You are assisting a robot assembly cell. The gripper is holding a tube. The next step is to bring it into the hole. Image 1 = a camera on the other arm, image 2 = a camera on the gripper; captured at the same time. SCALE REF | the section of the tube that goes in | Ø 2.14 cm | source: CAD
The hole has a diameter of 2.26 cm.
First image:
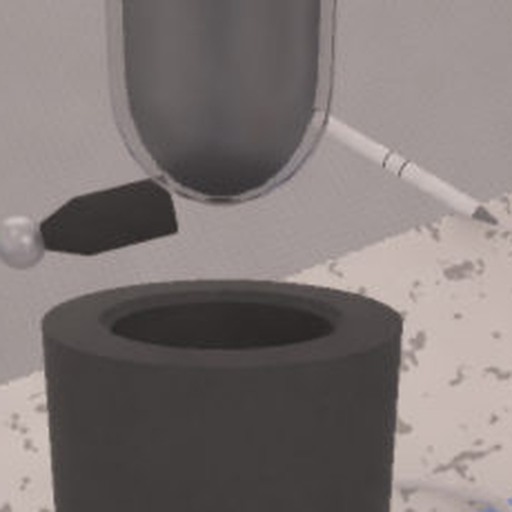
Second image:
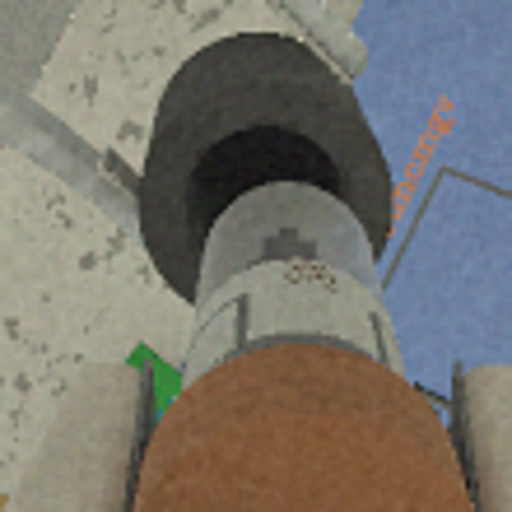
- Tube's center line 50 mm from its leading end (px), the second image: [293, 378]
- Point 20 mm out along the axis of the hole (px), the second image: [270, 248]
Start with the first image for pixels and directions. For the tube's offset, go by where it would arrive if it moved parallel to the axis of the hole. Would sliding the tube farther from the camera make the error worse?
Yes
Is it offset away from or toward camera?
Away
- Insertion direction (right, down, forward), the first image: [0.00, 0.91, 0.42]
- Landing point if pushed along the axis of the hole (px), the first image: [221, 308]
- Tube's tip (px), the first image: [221, 201]
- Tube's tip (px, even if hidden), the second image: [286, 245]
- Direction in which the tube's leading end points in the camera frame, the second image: [-0.01, -0.28, 0.96]
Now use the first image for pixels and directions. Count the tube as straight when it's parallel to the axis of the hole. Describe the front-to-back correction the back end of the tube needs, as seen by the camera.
Leaning away from the camera
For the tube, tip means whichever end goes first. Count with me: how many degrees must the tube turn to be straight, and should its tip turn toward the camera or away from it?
2 degrees, toward the camera.
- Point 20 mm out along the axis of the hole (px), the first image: [221, 102]
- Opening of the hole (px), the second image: [266, 207]
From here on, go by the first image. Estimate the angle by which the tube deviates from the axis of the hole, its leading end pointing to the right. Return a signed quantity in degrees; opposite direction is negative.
0
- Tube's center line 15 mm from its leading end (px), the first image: [221, 35]
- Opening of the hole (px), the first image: [222, 316]
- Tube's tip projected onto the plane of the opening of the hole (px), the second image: [283, 223]
